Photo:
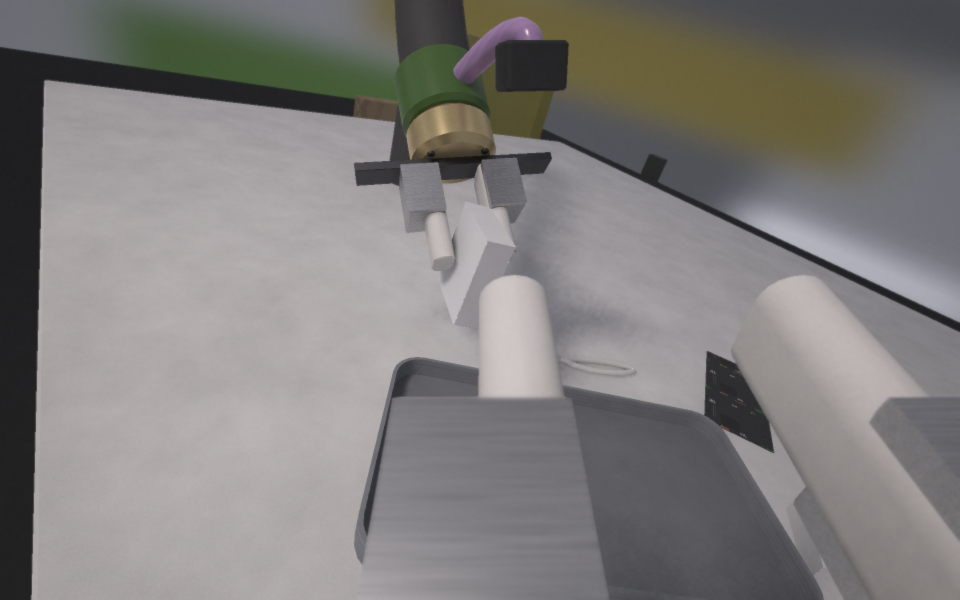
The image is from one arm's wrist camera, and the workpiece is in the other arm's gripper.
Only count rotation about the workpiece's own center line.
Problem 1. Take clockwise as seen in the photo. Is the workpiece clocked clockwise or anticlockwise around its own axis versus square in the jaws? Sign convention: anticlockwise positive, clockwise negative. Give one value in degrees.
-19
